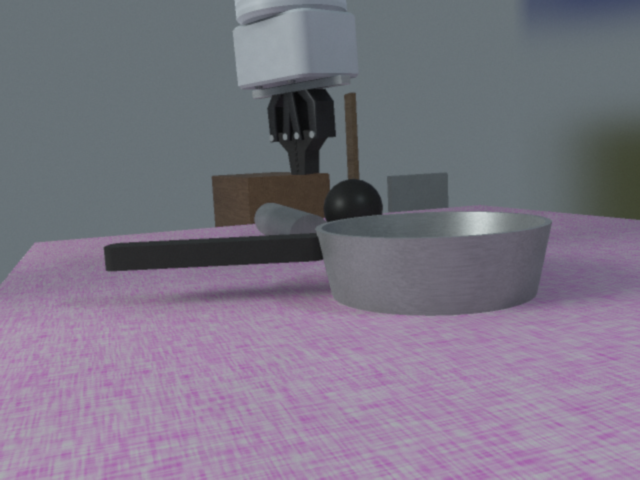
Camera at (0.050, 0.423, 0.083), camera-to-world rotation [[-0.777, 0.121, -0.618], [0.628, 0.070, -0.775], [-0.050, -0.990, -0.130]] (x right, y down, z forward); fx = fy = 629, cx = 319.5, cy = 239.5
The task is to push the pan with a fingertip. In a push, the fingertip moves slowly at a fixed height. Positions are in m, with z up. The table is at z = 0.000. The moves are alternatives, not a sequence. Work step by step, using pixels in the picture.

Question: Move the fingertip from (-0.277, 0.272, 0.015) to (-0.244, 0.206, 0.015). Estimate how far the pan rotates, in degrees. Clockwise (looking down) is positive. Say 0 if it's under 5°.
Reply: Center of mass: (413, 267)
Path: (630, 273) to (486, 269)
The line of the push goes through the center of mass.
That leaves almost no lever to turn it.
Answer: 0

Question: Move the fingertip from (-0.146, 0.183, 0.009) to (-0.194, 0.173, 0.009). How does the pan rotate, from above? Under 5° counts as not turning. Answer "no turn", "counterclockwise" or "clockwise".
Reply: Center of mass: (413, 267)
Path: (330, 303) to (384, 285)
The line of the push goes through the center of mass.
That leaves almost no lever to turn it.
Answer: no turn

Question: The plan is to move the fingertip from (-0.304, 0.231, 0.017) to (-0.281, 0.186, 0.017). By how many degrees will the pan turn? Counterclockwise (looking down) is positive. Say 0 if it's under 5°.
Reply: Center of mass: (413, 267)
Path: (584, 254) to (496, 253)
Looking along the push, its line passes 0.042 m right of the center of mass.
Pushing on the right turns it counterclockwise.
Answer: 21

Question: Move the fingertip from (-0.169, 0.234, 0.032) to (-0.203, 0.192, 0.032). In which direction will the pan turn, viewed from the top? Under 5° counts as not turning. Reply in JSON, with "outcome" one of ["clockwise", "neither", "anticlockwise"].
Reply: Center of mass: (413, 267)
Path: (437, 263) to (419, 247)
Looking along the push, its line passes 0.001 m left of the center of mass.
That leaves almost no lever to turn it.
Answer: {"outcome": "neither"}
